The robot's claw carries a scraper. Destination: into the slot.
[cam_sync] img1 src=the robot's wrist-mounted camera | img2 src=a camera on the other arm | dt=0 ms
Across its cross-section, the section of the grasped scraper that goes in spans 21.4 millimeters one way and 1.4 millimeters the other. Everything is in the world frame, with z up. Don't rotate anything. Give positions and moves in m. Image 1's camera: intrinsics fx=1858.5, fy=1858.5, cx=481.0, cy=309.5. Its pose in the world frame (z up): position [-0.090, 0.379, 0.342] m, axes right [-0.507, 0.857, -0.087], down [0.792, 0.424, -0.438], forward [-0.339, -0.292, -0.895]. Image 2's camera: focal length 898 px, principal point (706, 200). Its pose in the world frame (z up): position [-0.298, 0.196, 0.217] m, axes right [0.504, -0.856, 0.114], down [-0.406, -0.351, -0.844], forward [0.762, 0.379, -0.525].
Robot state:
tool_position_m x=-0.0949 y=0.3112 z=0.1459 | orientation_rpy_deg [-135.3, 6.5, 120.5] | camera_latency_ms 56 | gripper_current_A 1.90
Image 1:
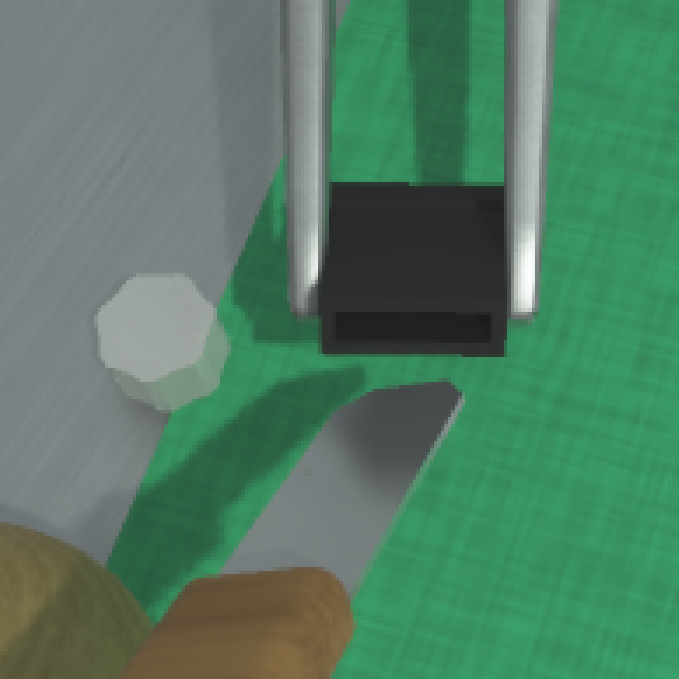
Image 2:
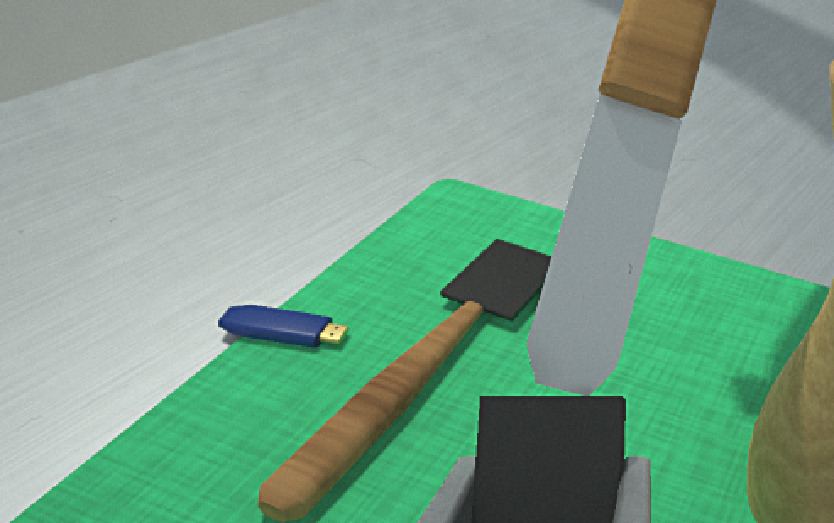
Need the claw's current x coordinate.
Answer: -0.0949 m
